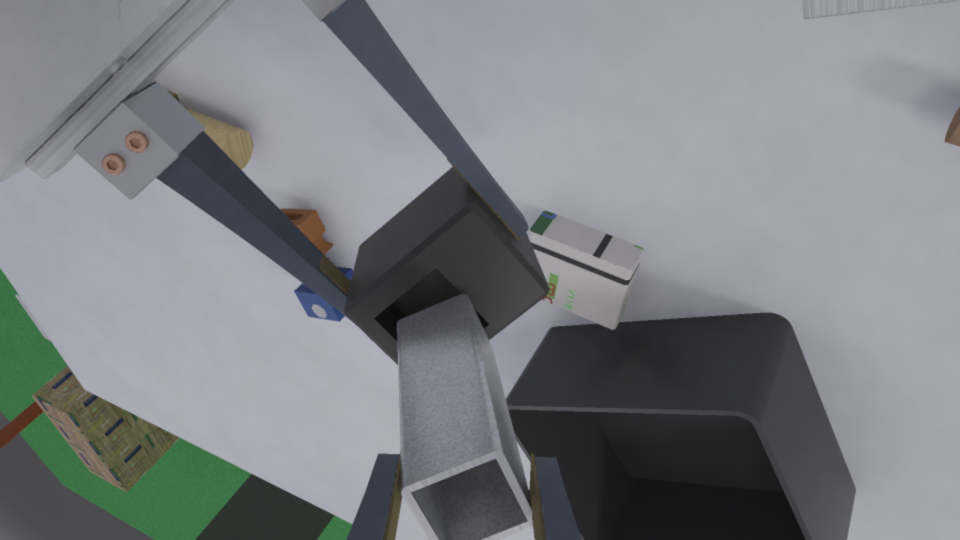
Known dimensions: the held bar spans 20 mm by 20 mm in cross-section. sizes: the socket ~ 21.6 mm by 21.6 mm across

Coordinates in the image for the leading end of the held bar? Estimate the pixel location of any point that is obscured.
(445, 337)
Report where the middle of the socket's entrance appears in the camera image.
(432, 321)
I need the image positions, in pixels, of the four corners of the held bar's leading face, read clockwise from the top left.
(395, 321), (466, 292), (494, 352), (426, 380)
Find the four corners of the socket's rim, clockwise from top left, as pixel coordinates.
(373, 318), (436, 267), (489, 324), (428, 372)
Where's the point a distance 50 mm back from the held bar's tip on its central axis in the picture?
(463, 461)
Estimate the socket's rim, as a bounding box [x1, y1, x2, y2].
[373, 267, 489, 372]
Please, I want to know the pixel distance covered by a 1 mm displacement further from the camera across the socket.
3.4
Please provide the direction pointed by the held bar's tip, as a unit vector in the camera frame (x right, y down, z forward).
[-0.11, -0.42, 0.90]
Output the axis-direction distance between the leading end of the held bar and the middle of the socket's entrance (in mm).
1.4 mm
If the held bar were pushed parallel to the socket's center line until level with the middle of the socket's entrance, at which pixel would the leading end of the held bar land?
(445, 334)
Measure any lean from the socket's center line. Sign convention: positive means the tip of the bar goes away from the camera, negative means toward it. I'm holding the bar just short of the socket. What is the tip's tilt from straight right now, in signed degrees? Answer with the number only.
-3
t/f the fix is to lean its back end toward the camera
true
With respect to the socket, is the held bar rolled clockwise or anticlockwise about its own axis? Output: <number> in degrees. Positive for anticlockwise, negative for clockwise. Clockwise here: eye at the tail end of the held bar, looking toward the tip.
-17
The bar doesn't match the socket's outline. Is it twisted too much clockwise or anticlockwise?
clockwise
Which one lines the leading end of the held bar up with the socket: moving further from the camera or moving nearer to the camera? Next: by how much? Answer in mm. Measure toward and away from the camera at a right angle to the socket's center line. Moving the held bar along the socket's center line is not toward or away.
nearer, 4.2 mm
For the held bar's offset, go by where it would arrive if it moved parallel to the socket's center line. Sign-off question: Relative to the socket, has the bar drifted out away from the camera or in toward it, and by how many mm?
Out away from the camera, 4.2 mm
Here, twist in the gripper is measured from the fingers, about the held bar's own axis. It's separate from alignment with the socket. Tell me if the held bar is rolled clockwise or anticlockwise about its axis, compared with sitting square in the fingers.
anticlockwise
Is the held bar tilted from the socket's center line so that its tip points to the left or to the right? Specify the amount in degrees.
left, 2 degrees
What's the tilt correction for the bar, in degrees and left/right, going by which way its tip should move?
2° right
